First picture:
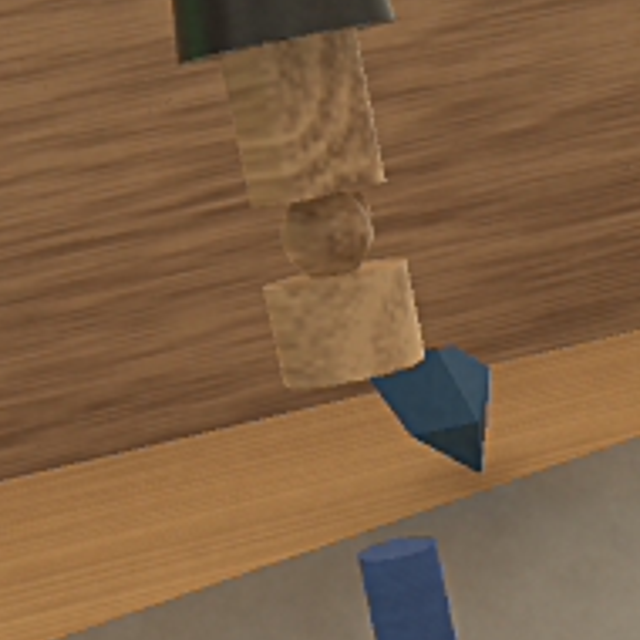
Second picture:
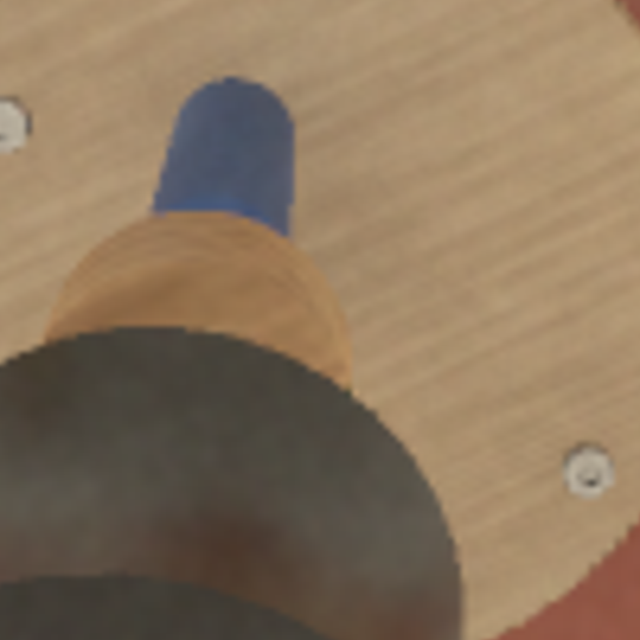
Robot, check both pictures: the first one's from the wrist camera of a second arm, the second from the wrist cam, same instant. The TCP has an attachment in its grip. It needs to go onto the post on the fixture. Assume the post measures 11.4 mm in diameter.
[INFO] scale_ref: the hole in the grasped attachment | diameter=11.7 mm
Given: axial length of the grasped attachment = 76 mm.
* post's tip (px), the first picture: [396, 547]
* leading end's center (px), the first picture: [354, 371]
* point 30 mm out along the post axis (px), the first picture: [353, 341]
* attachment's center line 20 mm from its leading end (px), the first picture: [324, 228]
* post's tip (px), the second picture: [213, 270]
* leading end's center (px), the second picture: [198, 360]
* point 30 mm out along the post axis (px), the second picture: [194, 388]
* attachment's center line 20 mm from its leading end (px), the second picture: [183, 458]
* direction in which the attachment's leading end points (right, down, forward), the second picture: [0.00, -0.39, 0.92]
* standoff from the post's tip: 25.9 mm
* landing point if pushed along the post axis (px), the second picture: [214, 261]
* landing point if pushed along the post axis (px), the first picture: [391, 548]

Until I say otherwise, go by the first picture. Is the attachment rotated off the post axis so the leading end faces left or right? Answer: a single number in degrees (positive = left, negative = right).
0
